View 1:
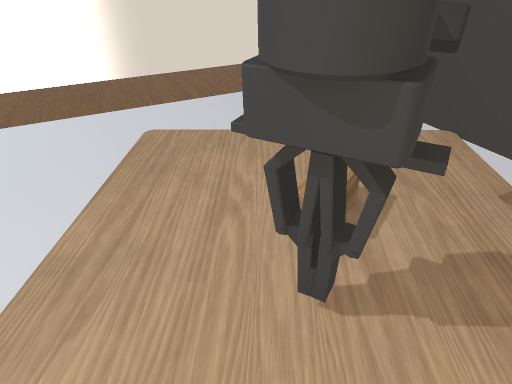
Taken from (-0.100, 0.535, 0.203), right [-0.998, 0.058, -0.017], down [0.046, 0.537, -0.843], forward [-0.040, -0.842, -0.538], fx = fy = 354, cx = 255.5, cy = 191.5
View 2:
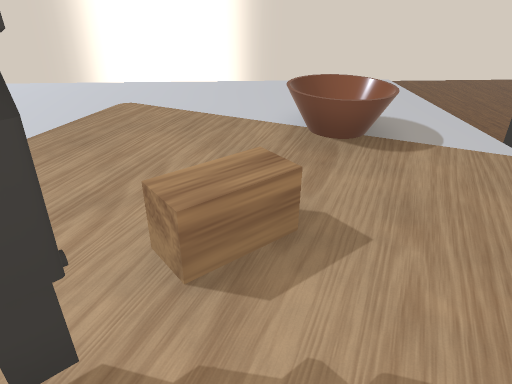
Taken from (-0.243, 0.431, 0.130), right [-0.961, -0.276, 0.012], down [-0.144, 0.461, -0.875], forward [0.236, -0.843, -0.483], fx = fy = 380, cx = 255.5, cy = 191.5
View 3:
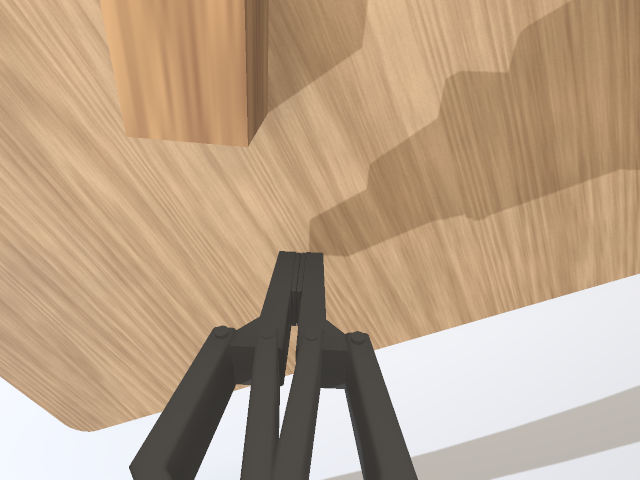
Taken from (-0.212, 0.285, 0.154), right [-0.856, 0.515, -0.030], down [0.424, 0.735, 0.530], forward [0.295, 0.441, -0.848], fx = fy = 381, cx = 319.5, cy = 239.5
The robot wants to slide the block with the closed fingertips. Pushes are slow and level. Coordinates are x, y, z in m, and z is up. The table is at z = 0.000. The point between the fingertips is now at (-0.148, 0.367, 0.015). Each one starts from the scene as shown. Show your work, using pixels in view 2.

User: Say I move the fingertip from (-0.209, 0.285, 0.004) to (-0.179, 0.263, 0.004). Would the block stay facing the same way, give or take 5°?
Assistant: Center of mass: (226, 207)
Path: (269, 266) to (227, 232)
The line of the push goes through the center of mass.
That leaves almost no lever to turn it.
Answer: Yes.

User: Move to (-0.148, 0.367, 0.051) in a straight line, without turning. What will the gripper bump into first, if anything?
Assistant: Path of the gripper's tip: (40, 359) to (9, 279)
Height above the table: 0.015 m to 0.051 m
Nothing is in the way.
Answer: Nothing
